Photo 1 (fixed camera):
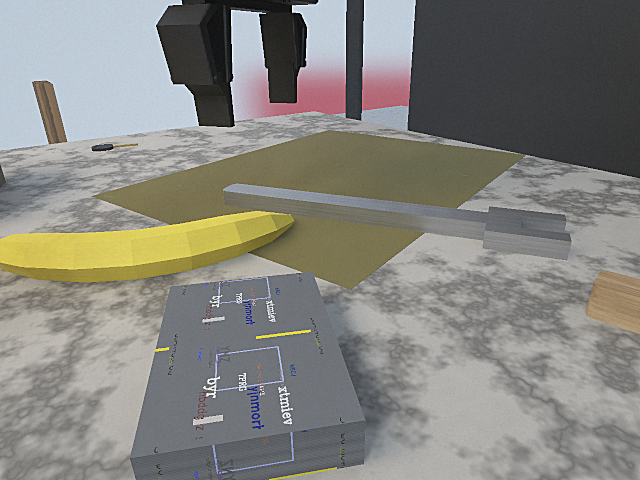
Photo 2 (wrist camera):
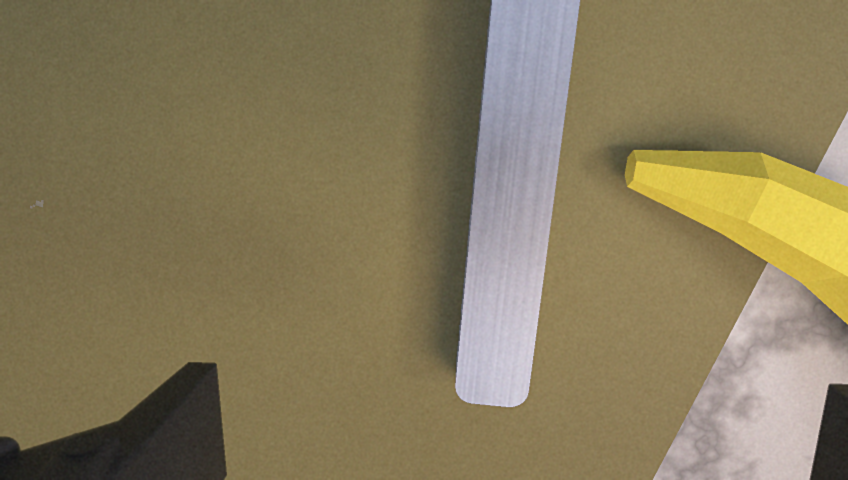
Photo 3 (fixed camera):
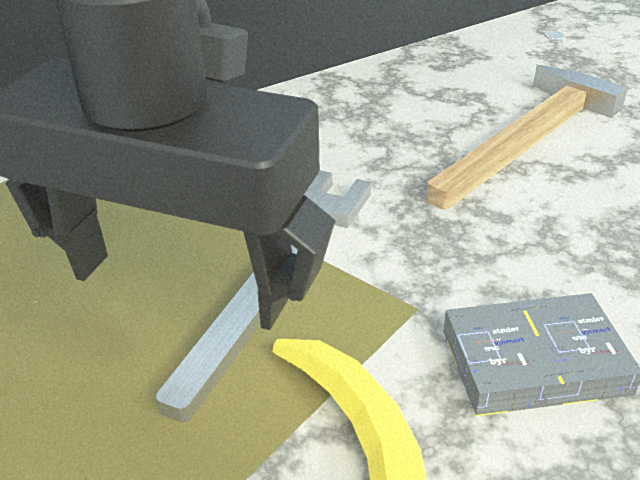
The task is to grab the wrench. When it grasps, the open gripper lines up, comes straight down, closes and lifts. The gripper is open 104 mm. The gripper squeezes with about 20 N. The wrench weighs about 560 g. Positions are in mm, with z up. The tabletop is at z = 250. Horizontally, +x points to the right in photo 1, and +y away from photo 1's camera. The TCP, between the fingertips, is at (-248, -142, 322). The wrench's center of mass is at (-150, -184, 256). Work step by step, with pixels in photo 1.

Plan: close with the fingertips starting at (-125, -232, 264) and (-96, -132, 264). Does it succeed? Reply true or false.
Open fingertips: (442, 229) and (447, 180)
Their height above the table: 14 mm
Way in: clear.
Between the pads: nothing. They close 2 mm short of it.
Answer: false
